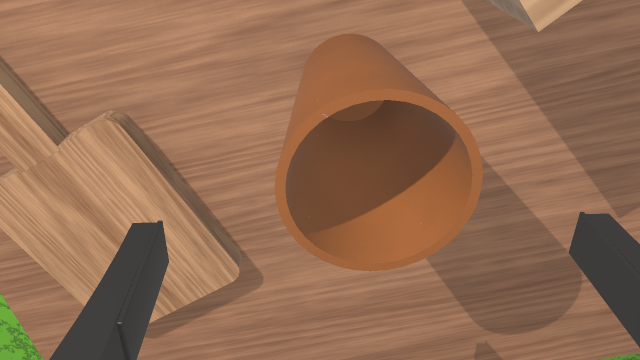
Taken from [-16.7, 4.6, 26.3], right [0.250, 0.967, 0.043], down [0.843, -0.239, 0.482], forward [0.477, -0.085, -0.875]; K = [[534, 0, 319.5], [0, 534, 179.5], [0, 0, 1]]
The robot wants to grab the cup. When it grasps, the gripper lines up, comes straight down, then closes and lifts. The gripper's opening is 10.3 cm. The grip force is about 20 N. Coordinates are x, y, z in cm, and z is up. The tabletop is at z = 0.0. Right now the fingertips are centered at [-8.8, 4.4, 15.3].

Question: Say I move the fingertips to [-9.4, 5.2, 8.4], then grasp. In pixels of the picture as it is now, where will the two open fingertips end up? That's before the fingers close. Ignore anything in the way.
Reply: [221, 108] and [507, 105]

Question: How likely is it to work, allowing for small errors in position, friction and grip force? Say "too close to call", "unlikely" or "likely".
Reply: likely

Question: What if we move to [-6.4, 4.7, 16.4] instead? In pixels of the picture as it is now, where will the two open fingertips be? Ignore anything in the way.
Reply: [203, 337] and [603, 325]

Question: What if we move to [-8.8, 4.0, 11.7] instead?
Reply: [177, 175] and [506, 170]
